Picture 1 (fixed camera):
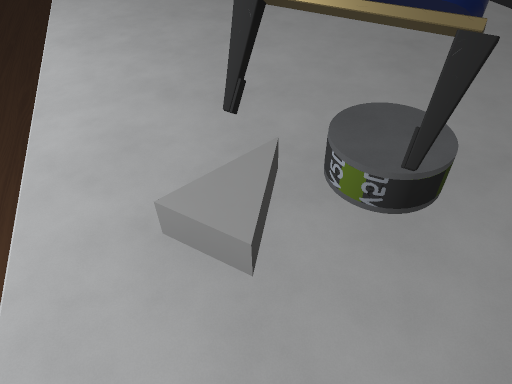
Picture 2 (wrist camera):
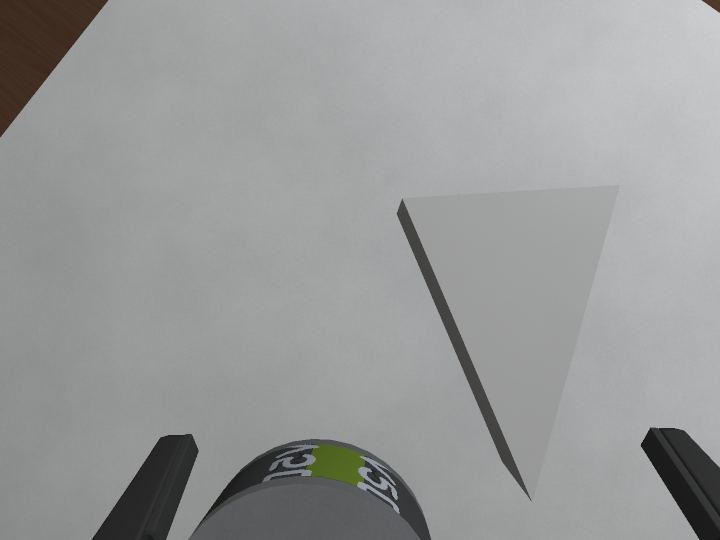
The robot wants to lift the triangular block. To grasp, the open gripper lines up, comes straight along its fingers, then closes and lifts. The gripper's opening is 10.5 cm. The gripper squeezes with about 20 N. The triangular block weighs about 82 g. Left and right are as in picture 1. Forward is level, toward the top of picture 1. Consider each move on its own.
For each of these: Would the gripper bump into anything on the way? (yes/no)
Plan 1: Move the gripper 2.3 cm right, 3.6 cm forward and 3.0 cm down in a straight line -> yes
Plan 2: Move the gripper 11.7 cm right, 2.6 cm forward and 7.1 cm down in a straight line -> yes
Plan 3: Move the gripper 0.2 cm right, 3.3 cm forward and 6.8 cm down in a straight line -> yes
